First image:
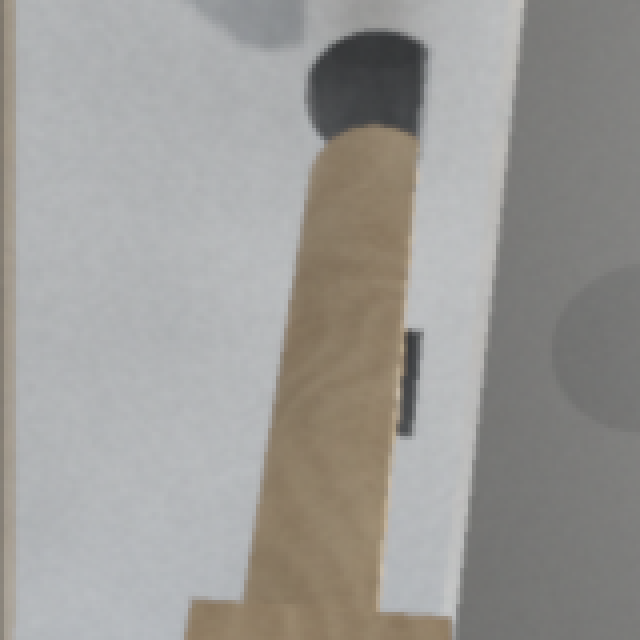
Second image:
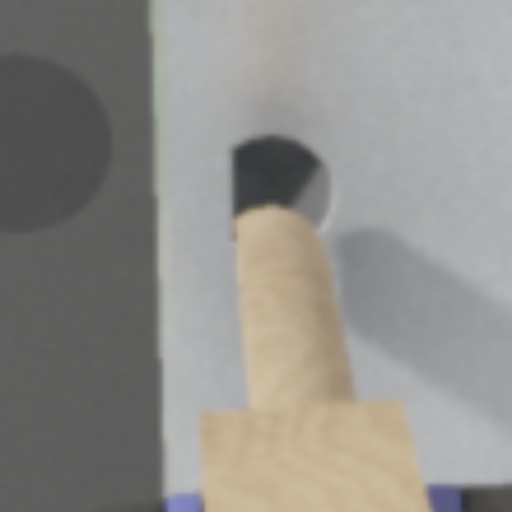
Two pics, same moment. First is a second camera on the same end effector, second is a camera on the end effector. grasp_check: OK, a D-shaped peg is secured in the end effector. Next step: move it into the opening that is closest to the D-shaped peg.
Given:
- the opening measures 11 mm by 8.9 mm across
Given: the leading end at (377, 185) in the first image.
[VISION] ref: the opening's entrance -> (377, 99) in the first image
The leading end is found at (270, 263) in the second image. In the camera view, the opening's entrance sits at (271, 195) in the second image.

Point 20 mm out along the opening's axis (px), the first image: (372, 225)
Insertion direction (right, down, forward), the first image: [-0.01, -0.49, 0.87]
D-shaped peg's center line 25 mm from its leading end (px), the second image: (285, 369)
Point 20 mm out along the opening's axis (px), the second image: (273, 292)
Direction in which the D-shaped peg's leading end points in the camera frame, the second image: [-0.08, -0.13, 0.99]
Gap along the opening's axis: 14 mm
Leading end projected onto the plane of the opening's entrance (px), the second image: (268, 195)
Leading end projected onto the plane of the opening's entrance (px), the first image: (380, 99)
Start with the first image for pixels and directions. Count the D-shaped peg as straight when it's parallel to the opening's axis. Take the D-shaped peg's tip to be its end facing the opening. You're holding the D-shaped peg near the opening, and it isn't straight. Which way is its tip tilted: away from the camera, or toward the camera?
toward
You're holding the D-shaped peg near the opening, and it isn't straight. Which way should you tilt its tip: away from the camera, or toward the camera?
away
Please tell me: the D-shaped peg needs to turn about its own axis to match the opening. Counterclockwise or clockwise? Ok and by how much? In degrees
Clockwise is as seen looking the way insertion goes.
1.5° clockwise
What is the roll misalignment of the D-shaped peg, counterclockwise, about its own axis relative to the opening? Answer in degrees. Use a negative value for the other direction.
1.5
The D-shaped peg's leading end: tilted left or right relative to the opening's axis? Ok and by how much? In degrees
2.4° right
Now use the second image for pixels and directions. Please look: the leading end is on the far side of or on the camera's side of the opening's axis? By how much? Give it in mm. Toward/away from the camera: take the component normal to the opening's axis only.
0 mm
